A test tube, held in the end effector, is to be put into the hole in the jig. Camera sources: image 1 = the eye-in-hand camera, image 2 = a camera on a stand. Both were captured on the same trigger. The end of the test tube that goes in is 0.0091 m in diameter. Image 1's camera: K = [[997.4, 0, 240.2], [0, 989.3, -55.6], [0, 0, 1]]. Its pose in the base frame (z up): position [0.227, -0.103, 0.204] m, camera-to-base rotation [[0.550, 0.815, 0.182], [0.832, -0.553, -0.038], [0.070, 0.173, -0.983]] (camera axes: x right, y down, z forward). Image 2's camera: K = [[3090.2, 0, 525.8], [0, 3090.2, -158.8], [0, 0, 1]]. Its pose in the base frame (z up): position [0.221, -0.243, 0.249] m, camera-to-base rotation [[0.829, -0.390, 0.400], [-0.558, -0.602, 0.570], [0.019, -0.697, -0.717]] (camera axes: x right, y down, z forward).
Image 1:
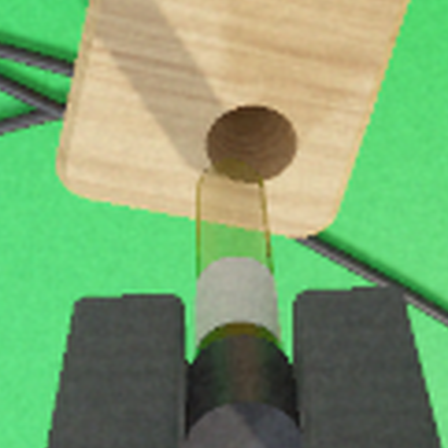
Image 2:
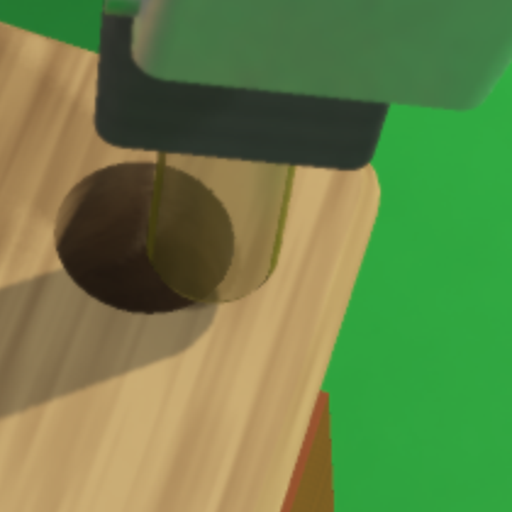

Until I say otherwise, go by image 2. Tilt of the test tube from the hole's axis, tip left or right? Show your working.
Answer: Tip at [212, 252]
10 mm back along its center line: [226, 166]
If it were straight, that would be at [234, 169]
The difference has a component of 8.4 px left
At about 15.2 px/mm, that's 8.4 / 15.2 = 0.6 mm
Its rear end leans asin(0.6 / 10) = 3° that way, so its tip points right
So: right
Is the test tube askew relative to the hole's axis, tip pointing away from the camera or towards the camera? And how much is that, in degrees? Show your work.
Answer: If it were straight, the test tube would be seen about 34° from end-on
It's seen about 35° from end-on
Its rear end leans 35 - 34 = 1° away from the camera, so its tip points towards the camera
So: 1° towards
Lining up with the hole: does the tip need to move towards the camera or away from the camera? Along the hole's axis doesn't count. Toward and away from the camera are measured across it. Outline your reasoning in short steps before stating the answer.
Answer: Image 2: tip at [212, 252], hole at [144, 236]
Image 1: tip at [230, 186], hole at [251, 144]
Let g be the gap along the axis, d the offset away from image 2's camera, and s the offset to the right in image 2
s ≈ 4.8 mm
In image 2 it looks -0.1 mm out along the axis: 0.56 g + 0.83 d - 0.02 s = -0.1
In image 1 it looks -3.2 mm across the axis (right is positive): 0.98 d - 0.19 s = -3.2
Solving: g = 3.5 mm, d = -2.3 mm
So: away
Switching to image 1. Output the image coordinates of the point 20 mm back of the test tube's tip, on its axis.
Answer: [235, 280]
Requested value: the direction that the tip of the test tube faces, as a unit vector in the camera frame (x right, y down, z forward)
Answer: [-0.04, -0.32, 0.95]
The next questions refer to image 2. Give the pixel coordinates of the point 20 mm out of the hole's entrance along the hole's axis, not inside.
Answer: [184, 65]
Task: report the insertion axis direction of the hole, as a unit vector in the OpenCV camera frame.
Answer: [-0.22, 0.65, 0.73]
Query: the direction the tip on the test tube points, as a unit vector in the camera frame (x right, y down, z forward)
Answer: [-0.17, 0.67, 0.73]
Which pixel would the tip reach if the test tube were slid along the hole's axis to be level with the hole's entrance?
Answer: [205, 279]
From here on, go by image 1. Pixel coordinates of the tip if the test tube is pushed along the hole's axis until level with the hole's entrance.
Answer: [230, 172]
